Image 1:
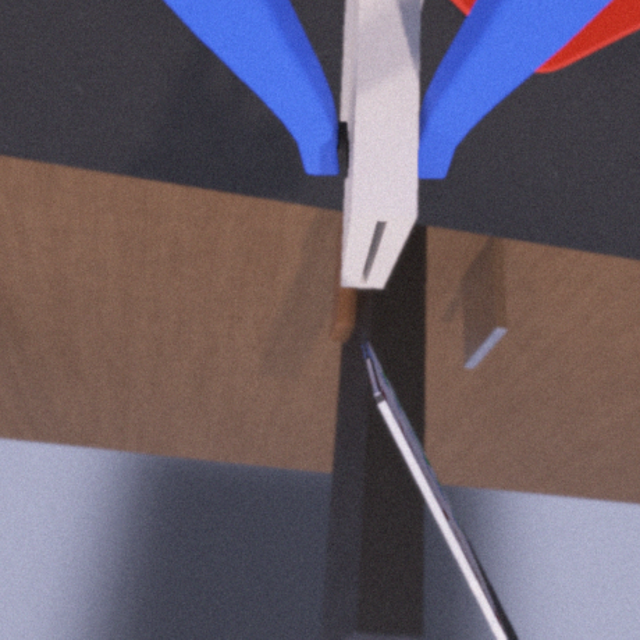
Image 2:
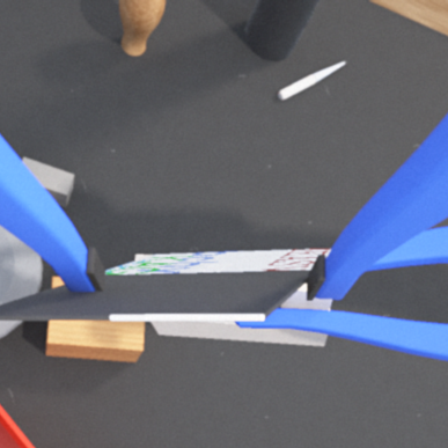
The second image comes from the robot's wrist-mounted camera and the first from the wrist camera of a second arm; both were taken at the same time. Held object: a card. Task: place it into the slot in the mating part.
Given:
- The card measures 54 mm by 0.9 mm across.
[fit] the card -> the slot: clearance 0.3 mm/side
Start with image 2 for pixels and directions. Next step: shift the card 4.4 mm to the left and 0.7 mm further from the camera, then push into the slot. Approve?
No. Tilt the card's tail end 17 degrees to the right and 27 degrees further from the camera, pivoting on its tip. Roll it 4 degrees clockwise, as seen from its tail end. Then make that move, and guide it straight in.

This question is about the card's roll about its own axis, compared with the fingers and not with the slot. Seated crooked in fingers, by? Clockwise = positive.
-6°

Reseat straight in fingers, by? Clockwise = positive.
+6°
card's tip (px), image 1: (367, 357)
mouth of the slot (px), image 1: (370, 258)
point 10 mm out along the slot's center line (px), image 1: (368, 318)
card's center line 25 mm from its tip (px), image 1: (439, 497)
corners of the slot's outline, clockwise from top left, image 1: (376, 222), (387, 222), (366, 283), (359, 283)
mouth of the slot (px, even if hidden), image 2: (233, 273)
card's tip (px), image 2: (245, 252)
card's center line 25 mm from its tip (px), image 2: (218, 265)
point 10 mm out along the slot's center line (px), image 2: (231, 261)
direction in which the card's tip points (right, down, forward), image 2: [0.30, -0.25, 0.92]
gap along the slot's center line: 16.7 mm
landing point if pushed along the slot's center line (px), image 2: (247, 273)
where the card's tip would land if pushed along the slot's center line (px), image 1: (370, 253)

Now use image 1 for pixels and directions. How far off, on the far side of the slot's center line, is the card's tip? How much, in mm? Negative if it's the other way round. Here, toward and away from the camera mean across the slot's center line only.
-4.4

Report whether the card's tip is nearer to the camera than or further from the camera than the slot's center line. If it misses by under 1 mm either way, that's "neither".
nearer

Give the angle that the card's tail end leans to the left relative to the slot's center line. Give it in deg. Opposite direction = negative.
-29

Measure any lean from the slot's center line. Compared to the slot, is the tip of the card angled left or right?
Left.

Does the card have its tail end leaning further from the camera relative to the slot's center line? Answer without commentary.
yes

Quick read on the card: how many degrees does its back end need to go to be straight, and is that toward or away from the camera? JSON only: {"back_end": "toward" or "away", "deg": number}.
{"back_end": "toward", "deg": 15}
